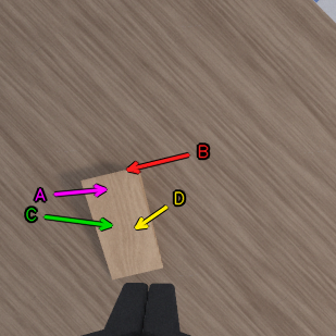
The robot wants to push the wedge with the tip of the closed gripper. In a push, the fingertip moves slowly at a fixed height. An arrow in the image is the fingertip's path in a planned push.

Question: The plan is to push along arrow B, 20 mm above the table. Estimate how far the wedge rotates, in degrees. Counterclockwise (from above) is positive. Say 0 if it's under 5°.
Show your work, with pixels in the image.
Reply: The push goes from (188, 155) to (128, 169).
In the image, it goes mostly left.
The center of mass is at (121, 211).
The push's line passes above the center of mass.
Pushing left, above the center of mass, turns it counterclockwise.
Answer: 16
